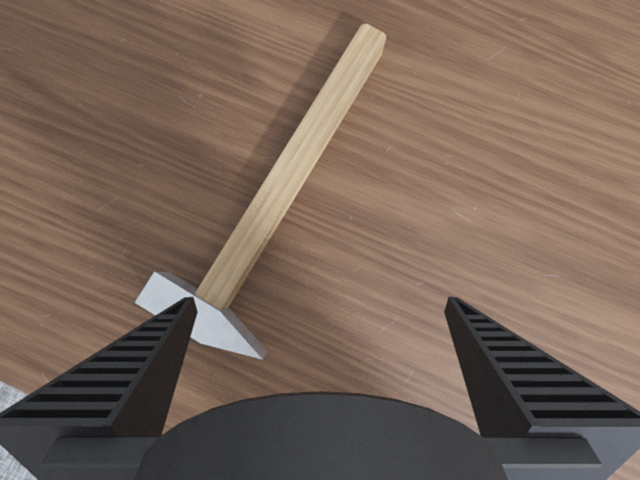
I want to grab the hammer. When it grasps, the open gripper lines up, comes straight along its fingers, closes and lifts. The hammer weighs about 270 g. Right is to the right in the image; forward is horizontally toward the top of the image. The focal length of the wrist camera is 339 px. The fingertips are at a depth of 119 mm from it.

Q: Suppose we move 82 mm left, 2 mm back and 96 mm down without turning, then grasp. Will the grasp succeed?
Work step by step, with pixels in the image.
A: Open fingertips: [121, 295] and [260, 295]
Their height above the table: 10 mm
Way in: clear.
The fingers overlap it by 17 mm from their tips.
Width at the pads: 60 mm
Once gripped, the pads press on it about 15° from head-on.
Weight: about 270 g
Center of mass: [212, 291]
The pads can hold that.
Answer: Yes
